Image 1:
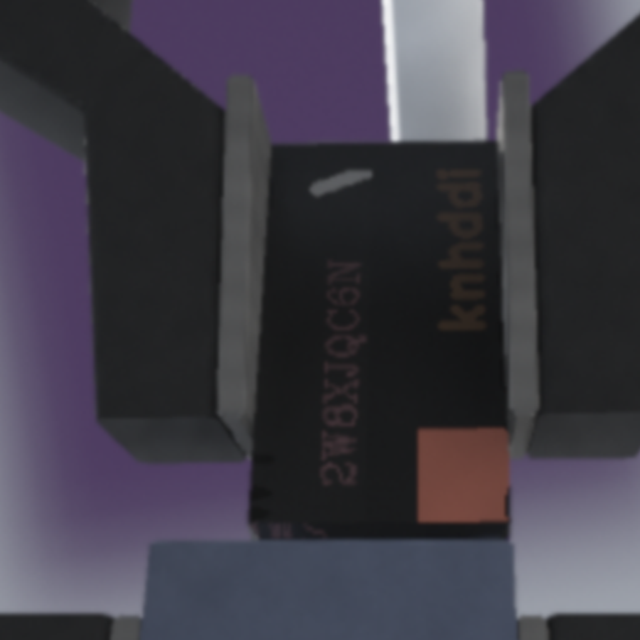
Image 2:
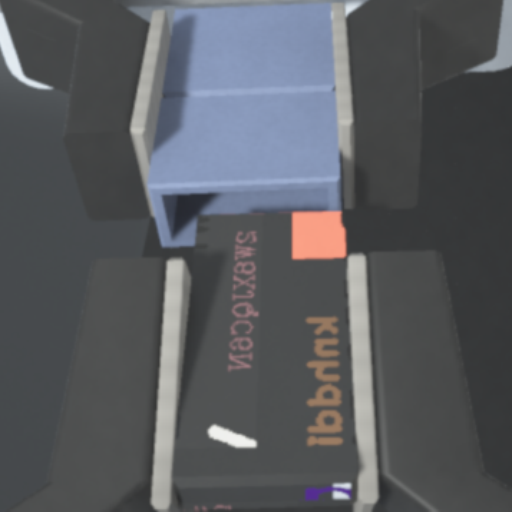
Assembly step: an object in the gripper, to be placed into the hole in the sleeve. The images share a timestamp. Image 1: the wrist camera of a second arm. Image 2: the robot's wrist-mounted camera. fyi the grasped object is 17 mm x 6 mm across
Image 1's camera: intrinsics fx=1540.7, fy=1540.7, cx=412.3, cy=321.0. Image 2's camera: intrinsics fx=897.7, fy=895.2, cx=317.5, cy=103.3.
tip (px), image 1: [380, 551]
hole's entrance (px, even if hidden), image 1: [335, 574]
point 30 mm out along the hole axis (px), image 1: [346, 204]
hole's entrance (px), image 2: [247, 215]
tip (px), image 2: [271, 225]
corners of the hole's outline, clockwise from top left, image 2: [160, 194], [328, 187], [330, 234], [171, 241]
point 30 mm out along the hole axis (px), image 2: [236, 454]
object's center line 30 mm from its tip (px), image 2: [266, 469]
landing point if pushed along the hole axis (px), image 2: [272, 215]
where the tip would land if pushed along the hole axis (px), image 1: [380, 573]
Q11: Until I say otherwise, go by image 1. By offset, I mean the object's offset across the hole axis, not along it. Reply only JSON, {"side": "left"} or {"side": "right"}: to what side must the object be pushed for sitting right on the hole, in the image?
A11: {"side": "left"}
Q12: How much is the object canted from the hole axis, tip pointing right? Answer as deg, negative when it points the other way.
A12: 0
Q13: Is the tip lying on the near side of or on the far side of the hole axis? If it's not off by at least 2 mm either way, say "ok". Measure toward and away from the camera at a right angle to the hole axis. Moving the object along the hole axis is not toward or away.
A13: ok
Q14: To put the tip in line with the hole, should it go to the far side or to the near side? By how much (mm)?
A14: far side, 0.3 mm
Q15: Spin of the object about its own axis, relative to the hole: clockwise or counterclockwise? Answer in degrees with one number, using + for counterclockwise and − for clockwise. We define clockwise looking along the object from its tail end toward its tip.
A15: -1
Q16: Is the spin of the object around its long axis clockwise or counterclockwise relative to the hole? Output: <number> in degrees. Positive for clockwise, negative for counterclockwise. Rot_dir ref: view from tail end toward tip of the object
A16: 1
